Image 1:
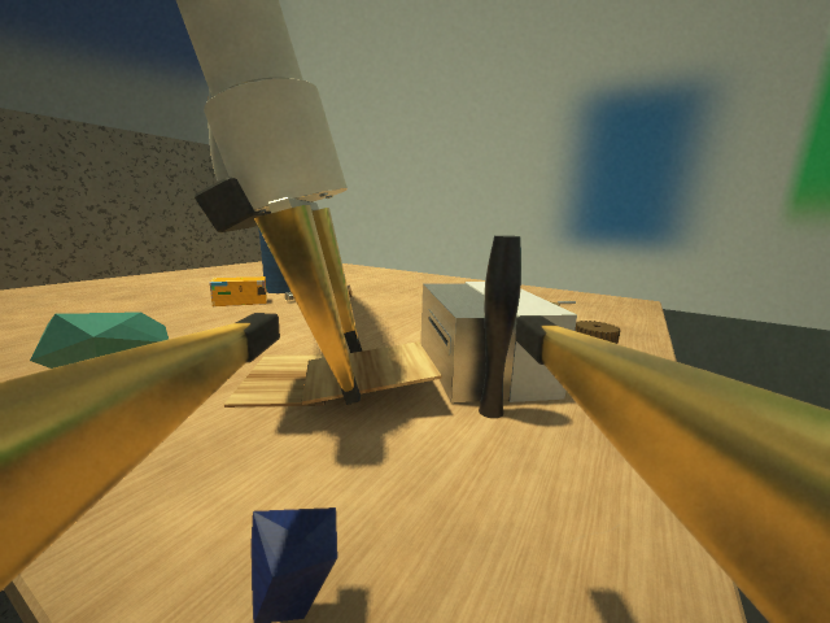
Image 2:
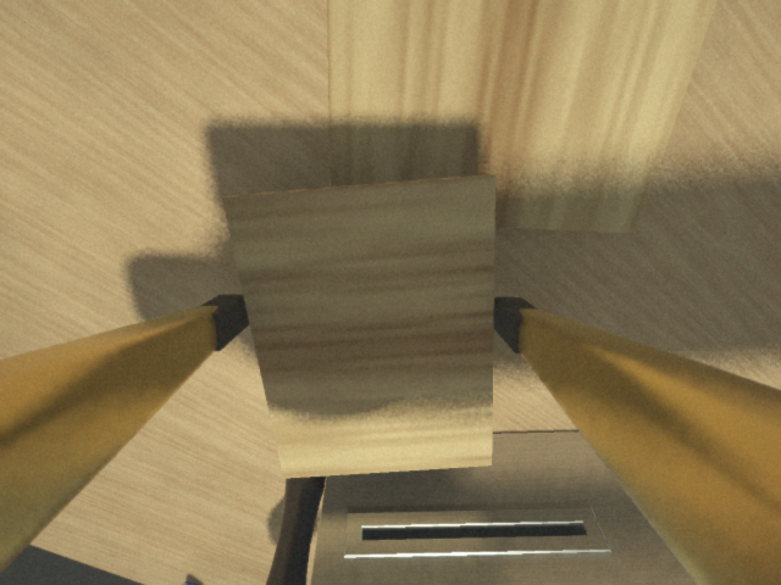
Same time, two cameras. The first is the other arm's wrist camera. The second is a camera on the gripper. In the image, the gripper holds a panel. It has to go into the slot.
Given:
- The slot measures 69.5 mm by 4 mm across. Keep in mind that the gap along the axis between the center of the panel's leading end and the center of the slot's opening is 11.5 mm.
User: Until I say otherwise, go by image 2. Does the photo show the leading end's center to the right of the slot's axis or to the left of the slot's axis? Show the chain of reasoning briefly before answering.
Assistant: Leading end at [387, 469], slot at [473, 530]
Gap along the axis ≈ 11.5 mm
Pushed straight in, it lands at [388, 492]
Its miss has a component of 86.5 px to the left
Scale that way ≈ 3.09 px/mm
Offset = 86.5 / 3.09 = 28.0 mm
=> Left
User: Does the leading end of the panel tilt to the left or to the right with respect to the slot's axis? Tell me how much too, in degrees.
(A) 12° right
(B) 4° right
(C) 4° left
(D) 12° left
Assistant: B
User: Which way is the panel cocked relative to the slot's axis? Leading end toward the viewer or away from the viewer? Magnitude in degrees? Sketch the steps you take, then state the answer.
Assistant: If it were straight, the panel would be seen about 39° from end-on
It's seen about 46° from end-on
Its tail end leans 46 - 39 = 7° away from the viewer, so its leading end points toward the viewer
=> Toward, 7°
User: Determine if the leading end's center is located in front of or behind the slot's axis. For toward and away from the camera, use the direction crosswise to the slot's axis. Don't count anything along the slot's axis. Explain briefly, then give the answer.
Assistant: Image 2: leading end at [387, 469], slot at [473, 530]
Image 1: leading end at [429, 357], slot at [437, 329]
Let g be the gap along the axis, d the offset away from image 2's camera, and s the offset to the right in image 2
s ≈ -28.0 mm
In image 2 it looks 11.2 mm out along the axis: 0.54 g + 0.83 d + 0.14 s = 11.2
In image 1 it looks 6.7 mm out along the axis: 0.98 g + 0.09 d + 0.2 s = 6.7
Solving: g = 11.6 mm, d = 10.7 mm
=> Behind
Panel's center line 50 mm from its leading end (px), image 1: [363, 369]
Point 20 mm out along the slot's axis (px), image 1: [413, 329]
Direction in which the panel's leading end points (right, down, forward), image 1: [0.97, -0.15, 0.18]
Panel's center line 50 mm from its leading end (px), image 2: [373, 333]
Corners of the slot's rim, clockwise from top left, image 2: [362, 527], [582, 522], [587, 534], [361, 539]
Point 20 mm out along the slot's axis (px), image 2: [478, 488]
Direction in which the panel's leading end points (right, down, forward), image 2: [0.08, 0.93, 0.36]
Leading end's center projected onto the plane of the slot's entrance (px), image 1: [443, 357]
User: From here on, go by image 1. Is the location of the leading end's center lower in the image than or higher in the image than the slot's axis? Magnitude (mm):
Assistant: Lower, 22.3 mm
